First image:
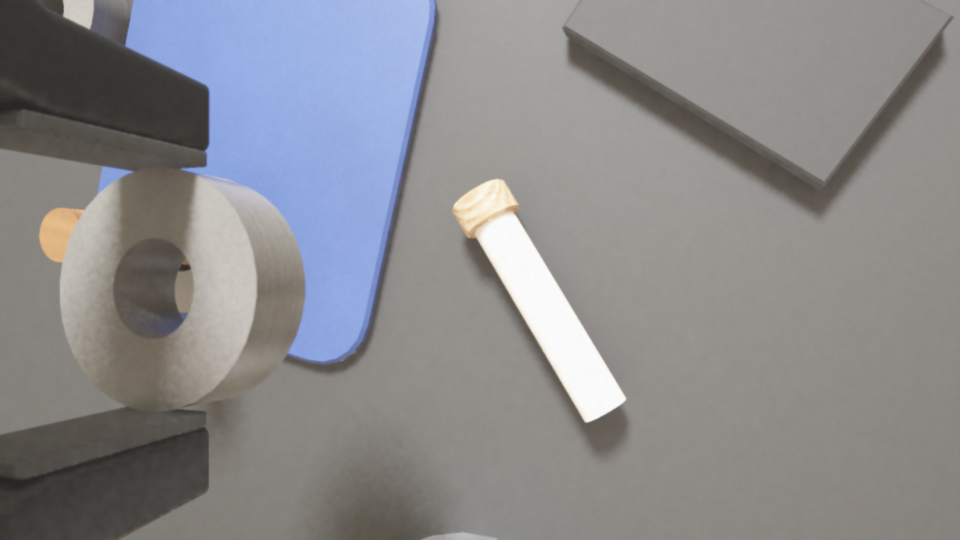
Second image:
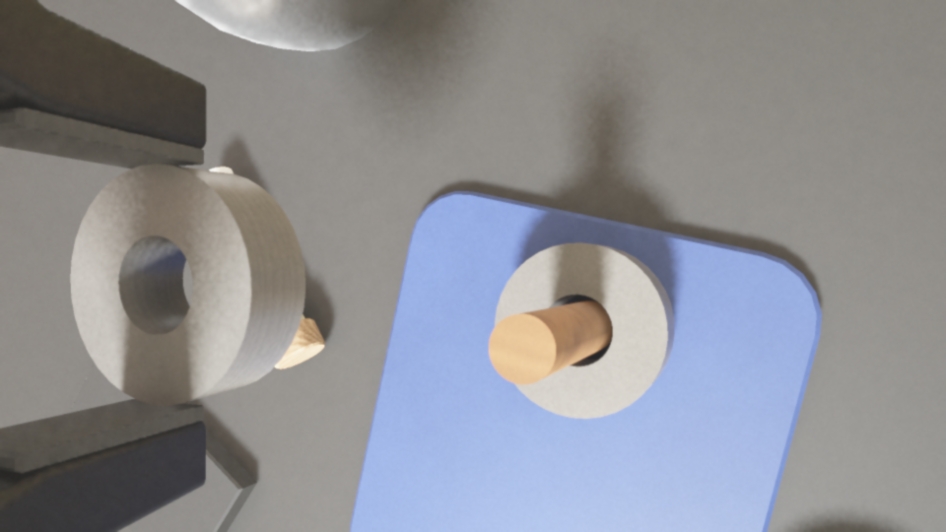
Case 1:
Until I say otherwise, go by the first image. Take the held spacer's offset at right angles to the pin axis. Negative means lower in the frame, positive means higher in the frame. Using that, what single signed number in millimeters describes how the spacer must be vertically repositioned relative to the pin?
+8.2 mm
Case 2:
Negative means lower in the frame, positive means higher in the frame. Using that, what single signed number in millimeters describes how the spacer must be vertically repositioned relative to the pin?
+8.2 mm
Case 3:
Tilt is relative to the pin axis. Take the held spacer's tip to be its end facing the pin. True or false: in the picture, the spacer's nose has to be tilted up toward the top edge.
True
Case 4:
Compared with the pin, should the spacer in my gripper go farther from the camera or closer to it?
It should go farther from the camera.
